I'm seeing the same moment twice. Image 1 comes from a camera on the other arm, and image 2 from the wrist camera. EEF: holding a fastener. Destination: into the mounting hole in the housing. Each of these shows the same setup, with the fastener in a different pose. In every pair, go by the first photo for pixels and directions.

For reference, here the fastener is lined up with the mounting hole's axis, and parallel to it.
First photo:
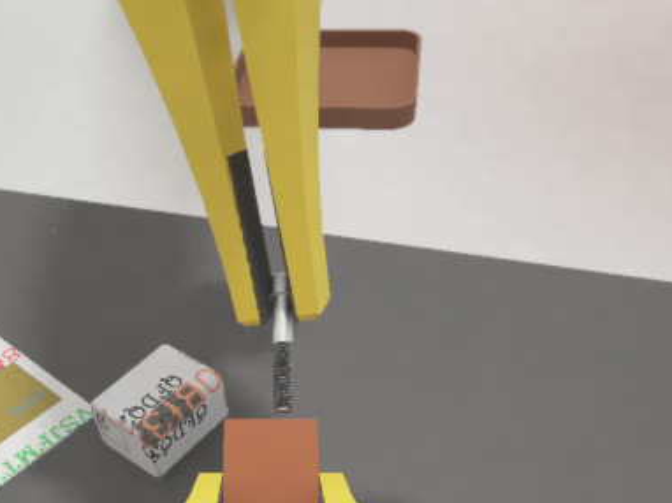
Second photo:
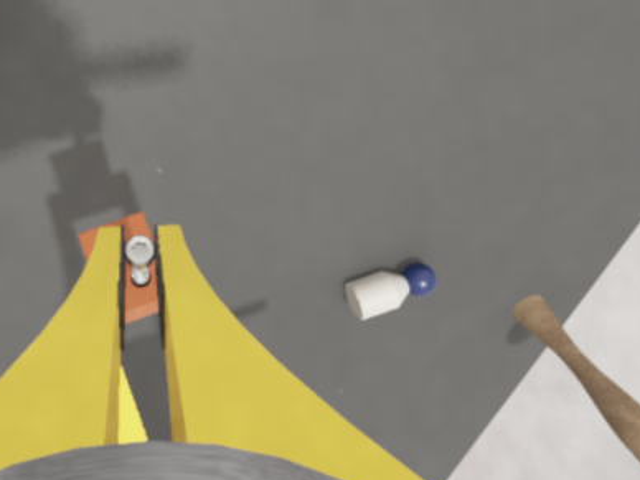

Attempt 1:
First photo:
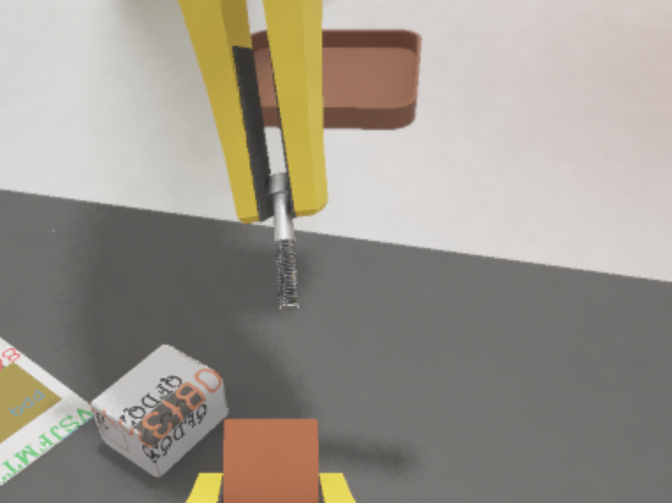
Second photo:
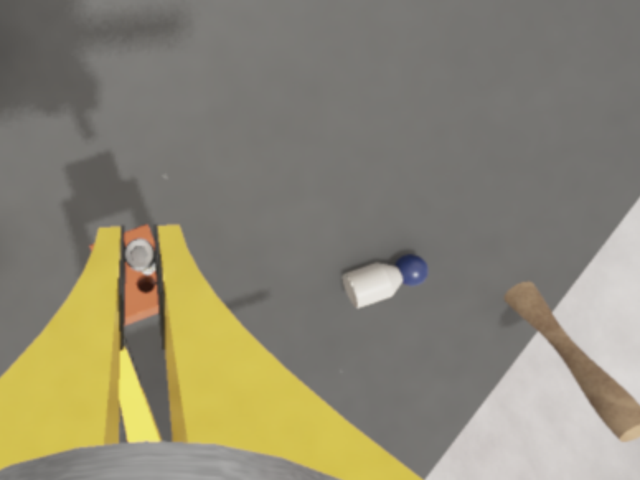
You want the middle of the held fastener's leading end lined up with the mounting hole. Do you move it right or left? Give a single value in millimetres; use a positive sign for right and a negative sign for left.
-1.5
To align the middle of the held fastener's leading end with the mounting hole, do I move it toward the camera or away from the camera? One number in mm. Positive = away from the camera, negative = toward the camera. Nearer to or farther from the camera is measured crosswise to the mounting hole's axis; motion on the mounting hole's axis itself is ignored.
-0.8
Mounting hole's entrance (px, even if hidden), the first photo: (283, 424)

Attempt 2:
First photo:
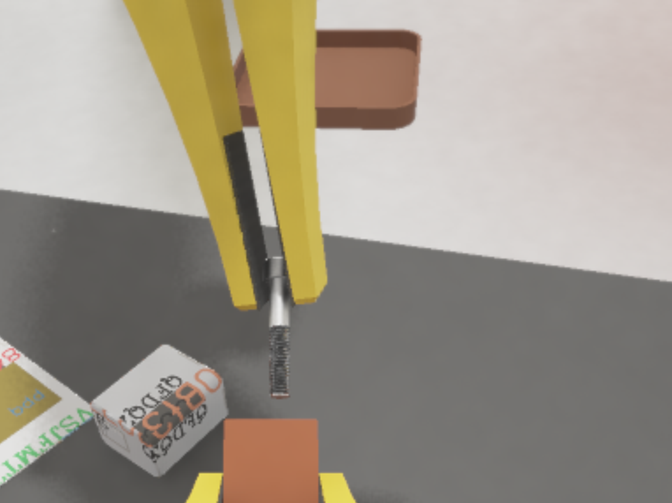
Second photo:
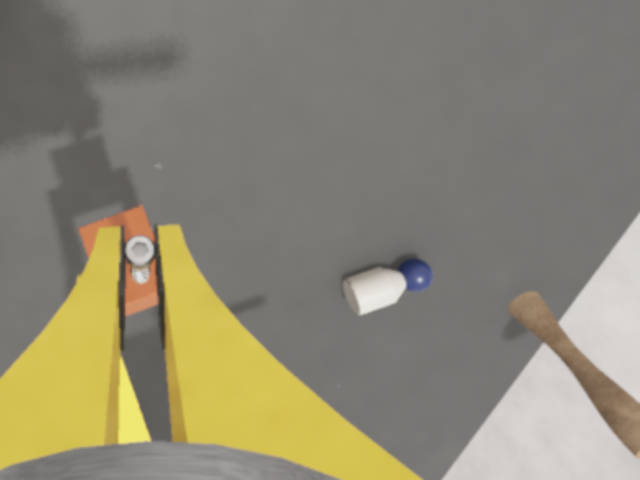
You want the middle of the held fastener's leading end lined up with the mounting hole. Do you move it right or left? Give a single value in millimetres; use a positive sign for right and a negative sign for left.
0.8
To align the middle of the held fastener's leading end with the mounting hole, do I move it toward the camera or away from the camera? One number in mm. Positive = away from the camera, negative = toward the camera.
2.7
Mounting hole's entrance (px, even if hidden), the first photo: (283, 424)

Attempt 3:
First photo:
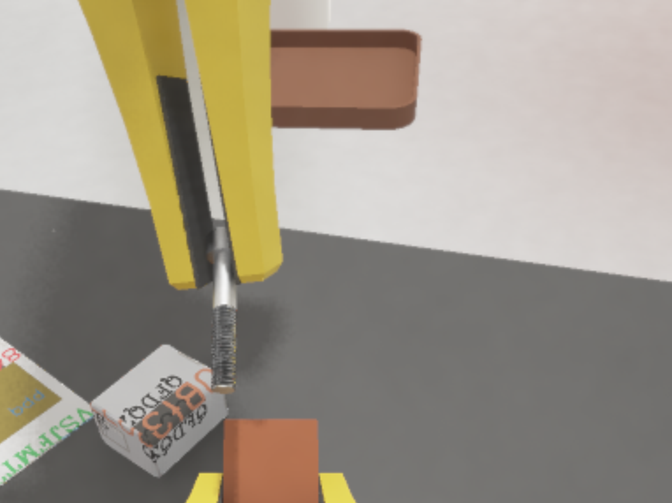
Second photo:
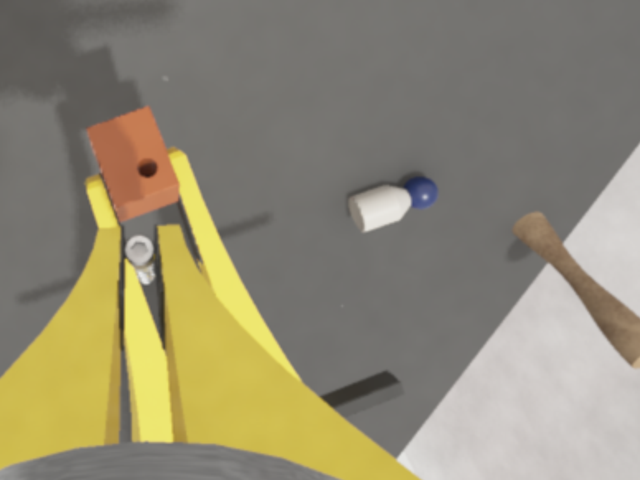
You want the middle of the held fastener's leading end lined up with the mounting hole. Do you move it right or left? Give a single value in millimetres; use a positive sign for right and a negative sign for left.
12.8
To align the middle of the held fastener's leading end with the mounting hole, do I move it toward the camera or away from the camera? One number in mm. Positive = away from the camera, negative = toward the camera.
30.7
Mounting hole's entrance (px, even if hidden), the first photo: (283, 424)

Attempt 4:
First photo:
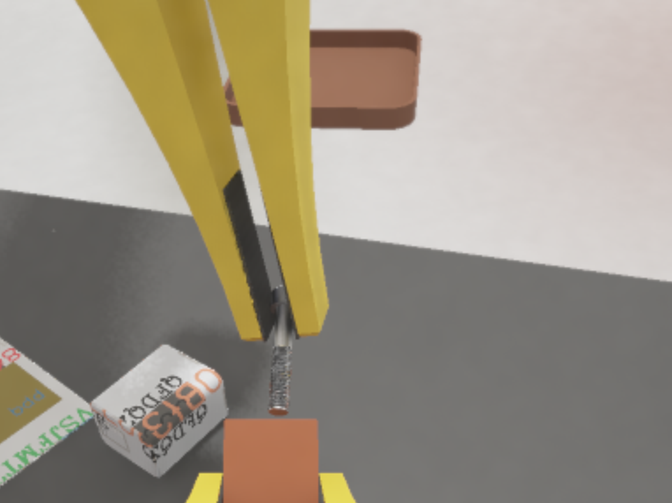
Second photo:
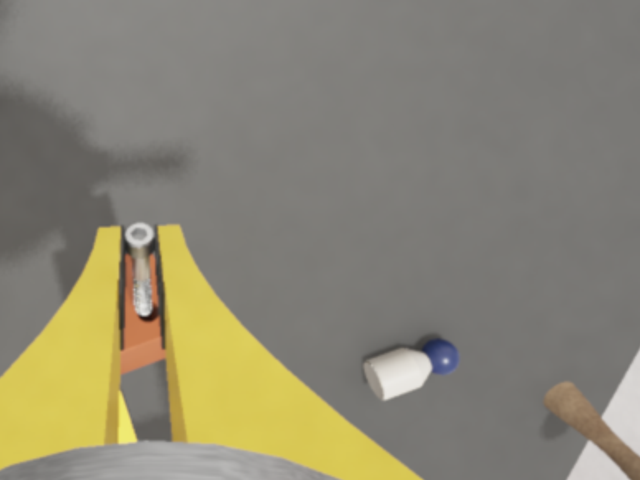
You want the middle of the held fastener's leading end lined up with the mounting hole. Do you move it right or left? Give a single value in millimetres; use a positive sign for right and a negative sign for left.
1.1
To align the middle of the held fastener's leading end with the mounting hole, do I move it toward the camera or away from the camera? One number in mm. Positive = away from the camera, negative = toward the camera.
-0.5
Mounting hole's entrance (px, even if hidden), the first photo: (283, 424)

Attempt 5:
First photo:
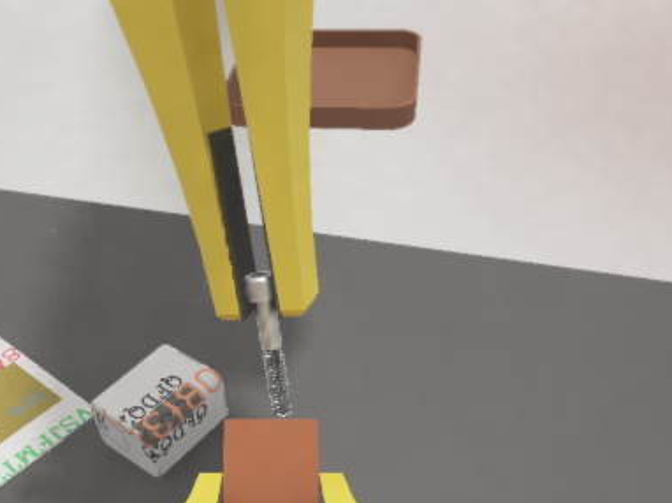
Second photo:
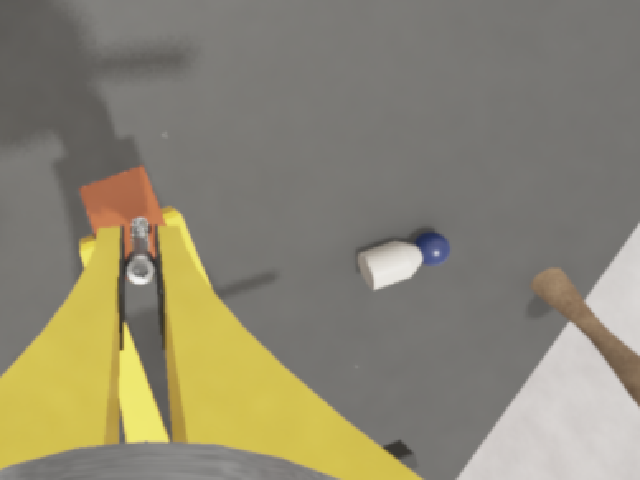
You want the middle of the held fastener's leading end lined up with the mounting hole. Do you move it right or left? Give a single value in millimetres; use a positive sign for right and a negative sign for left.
0.1
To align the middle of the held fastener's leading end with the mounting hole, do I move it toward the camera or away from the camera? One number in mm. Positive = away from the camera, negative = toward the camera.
-0.6
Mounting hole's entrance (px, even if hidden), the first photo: (283, 424)
